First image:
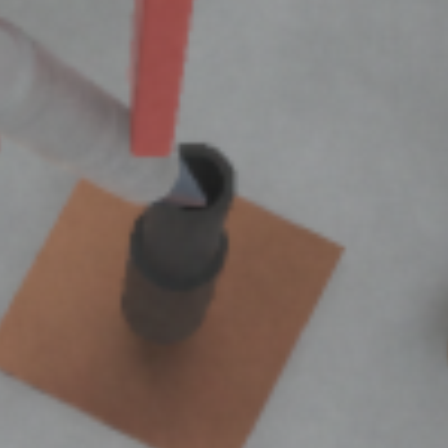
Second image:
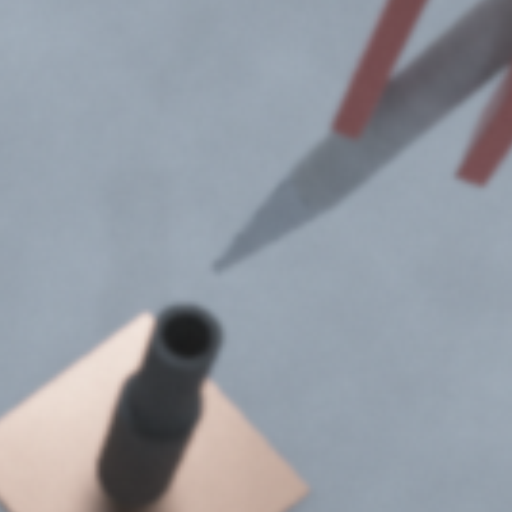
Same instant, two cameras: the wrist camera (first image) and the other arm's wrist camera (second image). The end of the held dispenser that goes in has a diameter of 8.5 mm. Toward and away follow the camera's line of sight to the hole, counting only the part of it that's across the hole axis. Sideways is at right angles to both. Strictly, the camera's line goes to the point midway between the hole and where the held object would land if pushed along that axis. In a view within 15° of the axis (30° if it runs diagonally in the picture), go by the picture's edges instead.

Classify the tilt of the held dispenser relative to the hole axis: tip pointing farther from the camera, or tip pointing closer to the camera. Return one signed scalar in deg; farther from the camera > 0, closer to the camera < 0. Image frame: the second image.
-11
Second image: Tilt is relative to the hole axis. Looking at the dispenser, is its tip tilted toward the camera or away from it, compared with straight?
toward
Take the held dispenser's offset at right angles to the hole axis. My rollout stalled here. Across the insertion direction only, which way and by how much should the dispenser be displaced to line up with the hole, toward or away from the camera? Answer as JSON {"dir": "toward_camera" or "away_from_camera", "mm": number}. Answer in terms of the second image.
{"dir": "toward_camera", "mm": 7}
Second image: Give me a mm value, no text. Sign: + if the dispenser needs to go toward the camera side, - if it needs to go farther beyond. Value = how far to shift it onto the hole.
7
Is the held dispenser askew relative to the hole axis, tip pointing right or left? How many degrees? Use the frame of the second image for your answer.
Left, 20 degrees
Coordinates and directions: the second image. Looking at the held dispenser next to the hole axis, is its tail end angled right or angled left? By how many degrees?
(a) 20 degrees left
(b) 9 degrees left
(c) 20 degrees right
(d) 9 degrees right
c
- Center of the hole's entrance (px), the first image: (194, 182)
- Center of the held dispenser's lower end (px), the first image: (200, 201)
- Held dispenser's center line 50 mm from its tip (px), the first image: (81, 128)
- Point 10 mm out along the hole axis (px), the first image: (200, 155)
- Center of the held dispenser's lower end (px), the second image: (215, 269)
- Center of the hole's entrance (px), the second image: (186, 335)
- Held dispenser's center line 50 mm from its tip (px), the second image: (416, 98)
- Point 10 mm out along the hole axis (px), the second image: (197, 308)
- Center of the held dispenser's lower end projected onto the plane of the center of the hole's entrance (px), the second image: (203, 301)
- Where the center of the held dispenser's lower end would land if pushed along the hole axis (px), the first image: (193, 228)
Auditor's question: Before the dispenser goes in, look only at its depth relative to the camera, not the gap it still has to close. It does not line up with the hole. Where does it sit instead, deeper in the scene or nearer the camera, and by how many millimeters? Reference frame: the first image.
Nearer the camera, 7 mm
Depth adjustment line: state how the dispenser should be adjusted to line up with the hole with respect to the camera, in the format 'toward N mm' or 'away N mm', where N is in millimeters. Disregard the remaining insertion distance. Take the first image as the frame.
away 7 mm
